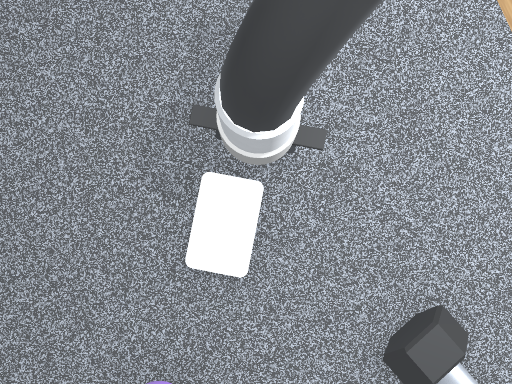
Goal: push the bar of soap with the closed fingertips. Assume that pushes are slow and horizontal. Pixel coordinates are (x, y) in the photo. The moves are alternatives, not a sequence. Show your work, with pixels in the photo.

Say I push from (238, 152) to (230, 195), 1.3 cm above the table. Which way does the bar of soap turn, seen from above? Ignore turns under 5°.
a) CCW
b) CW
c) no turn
Center of mass: (225, 224)
The line of the push goes through the center of mass.
That leaves almost no lever to turn it.
Answer: c

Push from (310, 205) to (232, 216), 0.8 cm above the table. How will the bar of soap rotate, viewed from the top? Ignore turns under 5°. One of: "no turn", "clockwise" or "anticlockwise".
Center of mass: (225, 224)
Looking along the push, its line passes 0.6 cm right of the center of mass.
Pushing on the right turns it counterclockwise.
Answer: anticlockwise

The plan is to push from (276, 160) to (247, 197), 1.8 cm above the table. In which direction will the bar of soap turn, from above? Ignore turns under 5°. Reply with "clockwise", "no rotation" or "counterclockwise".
Center of mass: (225, 224)
Looking along the push, its line passes 0.1 cm left of the center of mass.
That leaves almost no lever to turn it.
Answer: no rotation

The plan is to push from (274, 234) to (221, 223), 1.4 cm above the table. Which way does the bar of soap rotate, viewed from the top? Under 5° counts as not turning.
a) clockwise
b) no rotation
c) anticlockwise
Center of mass: (225, 224)
The line of the push goes through the center of mass.
That leaves almost no lever to turn it.
Answer: b

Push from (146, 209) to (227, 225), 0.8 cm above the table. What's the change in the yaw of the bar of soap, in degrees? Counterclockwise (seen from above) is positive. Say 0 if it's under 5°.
Center of mass: (225, 224)
The line of the push goes through the center of mass.
That leaves almost no lever to turn it.
Answer: 0
